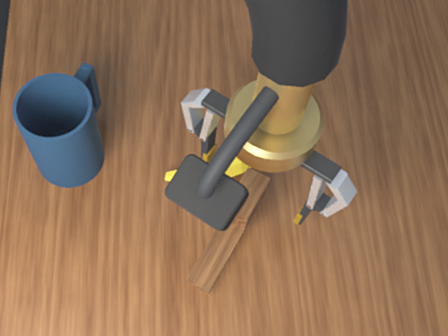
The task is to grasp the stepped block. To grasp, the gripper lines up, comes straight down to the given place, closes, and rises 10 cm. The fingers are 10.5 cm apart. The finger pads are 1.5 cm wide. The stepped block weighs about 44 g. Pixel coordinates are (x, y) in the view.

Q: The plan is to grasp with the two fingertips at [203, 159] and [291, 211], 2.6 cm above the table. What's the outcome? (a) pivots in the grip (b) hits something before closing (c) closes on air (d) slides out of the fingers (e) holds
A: e
